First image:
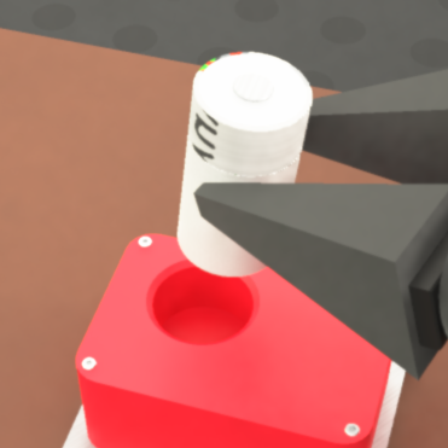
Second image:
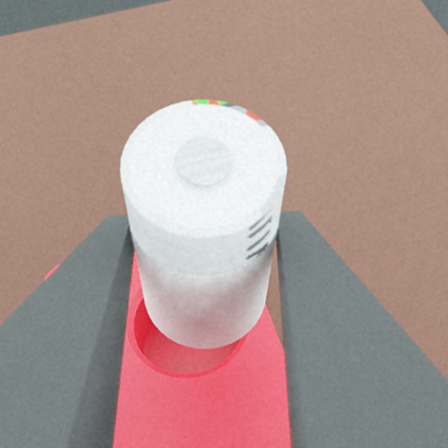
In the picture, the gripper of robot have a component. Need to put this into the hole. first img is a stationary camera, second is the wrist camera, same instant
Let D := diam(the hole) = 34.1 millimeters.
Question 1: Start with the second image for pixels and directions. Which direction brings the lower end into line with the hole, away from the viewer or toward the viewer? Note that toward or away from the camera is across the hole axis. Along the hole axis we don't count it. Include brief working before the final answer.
The second image: lower end at [205, 290], hole at [188, 318]
The first image: lower end at [229, 237], hole at [202, 299]
Let g be the gap along the axis, d the offset away from the second image's camera, and s the offset to the right in the second image
s ≈ 6.0 mm
In the second image it looks 6.6 mm out along the axis: 0.46 g + 0.89 d - 0.03 s = 6.6
In the first image it looks 19.5 mm out along the axis: 0.64 g + 0.35 d + 0.69 s = 19.5
Solving: g = 27.6 mm, d = -6.7 mm
So: Away
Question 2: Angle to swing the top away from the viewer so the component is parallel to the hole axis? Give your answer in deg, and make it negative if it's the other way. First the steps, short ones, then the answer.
Lower end at [205, 290]
50 mm back along its center line: [204, 192]
If it were straight, that would be at [192, 176]
The difference has a component of 17.0 px toward the viewer
At about 3.7 px/mm, that's 17.0 / 3.7 = 4.6 mm
Its top leans asin(4.6 / 50) = 5° that way, so its lower end points away from the viewer
So: 5
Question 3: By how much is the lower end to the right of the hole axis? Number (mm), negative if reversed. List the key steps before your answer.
Lower end at [205, 290], hole at [188, 318]
Gap along the axis ≈ 27.8 mm
Pushed straight in, it lands at [210, 335]
Its miss has a component of 19.6 px to the right
Scale that way ≈ 3.29 px/mm
Offset = 19.6 / 3.29 = 6.0 mm
So: 6.0
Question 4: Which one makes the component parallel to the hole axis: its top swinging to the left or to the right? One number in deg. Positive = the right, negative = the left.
-2
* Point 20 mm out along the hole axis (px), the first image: [202, 260]
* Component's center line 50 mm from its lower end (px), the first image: [248, 119]
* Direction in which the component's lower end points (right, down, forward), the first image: [-0.06, 0.64, 0.76]
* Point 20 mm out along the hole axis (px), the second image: [183, 286]
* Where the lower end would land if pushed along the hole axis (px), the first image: [228, 294]
